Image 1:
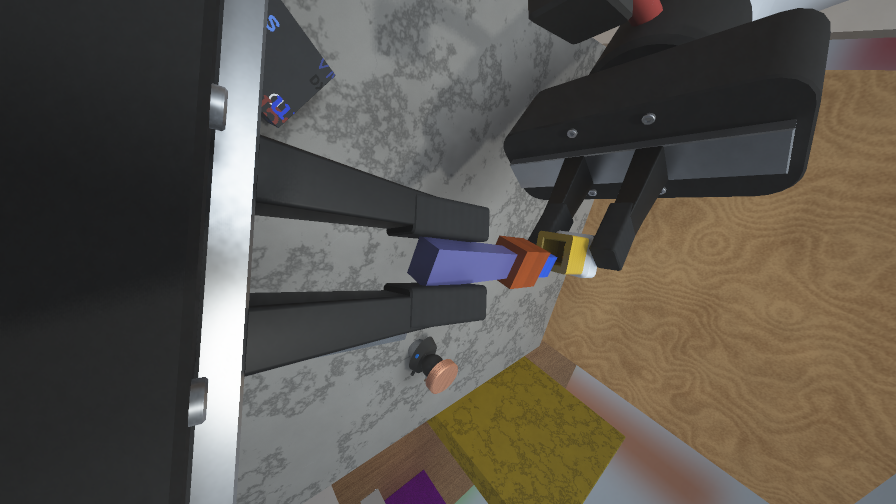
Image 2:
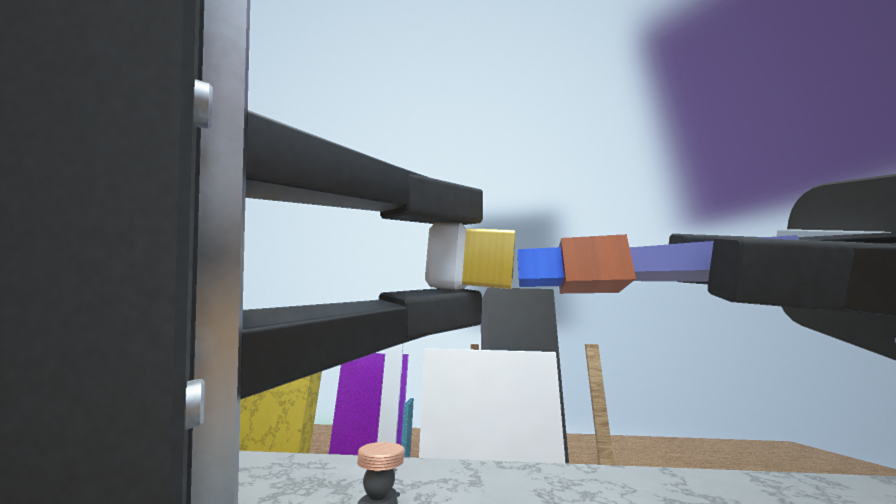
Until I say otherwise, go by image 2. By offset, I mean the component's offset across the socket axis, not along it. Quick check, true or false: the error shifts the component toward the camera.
False
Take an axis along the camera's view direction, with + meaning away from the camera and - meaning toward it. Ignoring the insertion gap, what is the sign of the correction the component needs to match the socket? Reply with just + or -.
-
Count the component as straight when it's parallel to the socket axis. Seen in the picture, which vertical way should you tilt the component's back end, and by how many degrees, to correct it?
Down, 6°
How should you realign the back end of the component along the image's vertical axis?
Tilt it down
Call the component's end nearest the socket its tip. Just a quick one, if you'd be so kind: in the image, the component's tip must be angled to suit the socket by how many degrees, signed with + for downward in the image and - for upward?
-6°
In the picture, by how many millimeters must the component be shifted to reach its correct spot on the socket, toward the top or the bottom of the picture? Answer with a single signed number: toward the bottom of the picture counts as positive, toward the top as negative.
-2.1 mm
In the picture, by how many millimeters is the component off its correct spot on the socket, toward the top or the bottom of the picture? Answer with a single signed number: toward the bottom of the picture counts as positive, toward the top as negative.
+2.1 mm
